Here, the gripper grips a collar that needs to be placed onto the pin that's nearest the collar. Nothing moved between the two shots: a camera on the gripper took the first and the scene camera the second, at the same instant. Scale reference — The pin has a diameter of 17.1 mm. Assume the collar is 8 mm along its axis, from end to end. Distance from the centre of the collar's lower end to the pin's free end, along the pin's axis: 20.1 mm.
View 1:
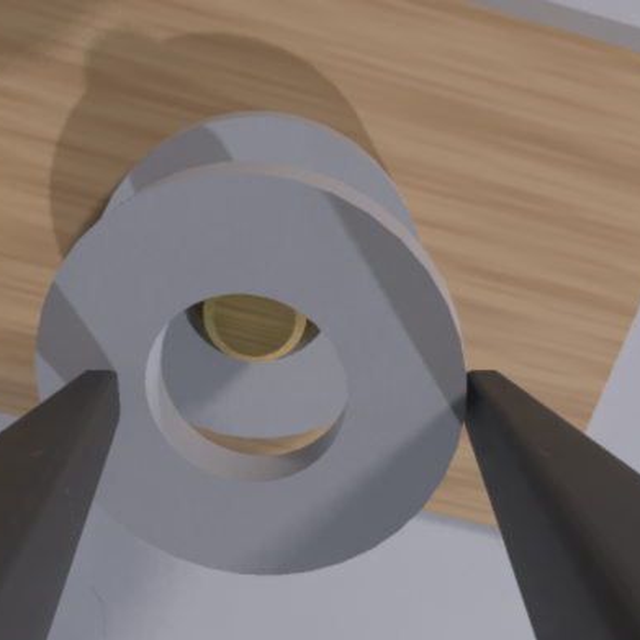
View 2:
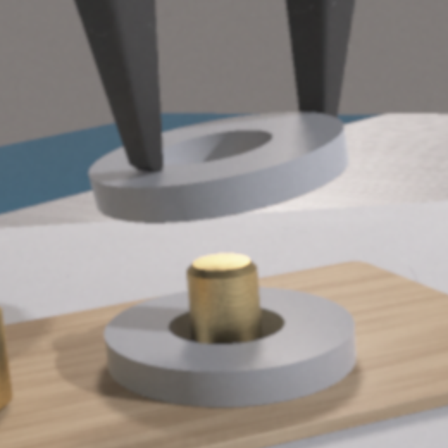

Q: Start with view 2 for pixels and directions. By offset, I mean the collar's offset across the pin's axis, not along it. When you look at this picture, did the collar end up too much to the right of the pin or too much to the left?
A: right
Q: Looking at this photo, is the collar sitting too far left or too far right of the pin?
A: It's sitting too far right.
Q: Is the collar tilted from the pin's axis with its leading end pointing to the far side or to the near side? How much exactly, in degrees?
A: Far side, 4.6°
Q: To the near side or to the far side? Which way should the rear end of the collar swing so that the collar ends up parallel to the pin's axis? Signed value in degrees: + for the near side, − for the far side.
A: -4.6
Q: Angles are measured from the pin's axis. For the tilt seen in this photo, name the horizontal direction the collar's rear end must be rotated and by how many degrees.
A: Right, 6.2°
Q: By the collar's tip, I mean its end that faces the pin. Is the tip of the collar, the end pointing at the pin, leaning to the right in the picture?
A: Yes
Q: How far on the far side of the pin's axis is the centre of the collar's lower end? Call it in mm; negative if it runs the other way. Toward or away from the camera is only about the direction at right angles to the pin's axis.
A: 0.0
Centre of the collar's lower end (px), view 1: (255, 369)
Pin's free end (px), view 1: (254, 318)
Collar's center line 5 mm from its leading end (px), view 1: (249, 382)
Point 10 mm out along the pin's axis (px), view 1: (252, 340)
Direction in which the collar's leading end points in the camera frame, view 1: [0.13, -0.40, 0.91]
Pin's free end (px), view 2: (220, 261)
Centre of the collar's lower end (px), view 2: (218, 180)
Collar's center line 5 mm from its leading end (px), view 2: (215, 159)
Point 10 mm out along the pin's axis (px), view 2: (217, 221)
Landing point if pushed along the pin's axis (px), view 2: (225, 261)
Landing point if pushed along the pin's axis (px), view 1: (259, 322)
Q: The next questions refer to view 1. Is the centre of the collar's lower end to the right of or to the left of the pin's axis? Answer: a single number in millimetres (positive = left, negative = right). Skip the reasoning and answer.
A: -0.9
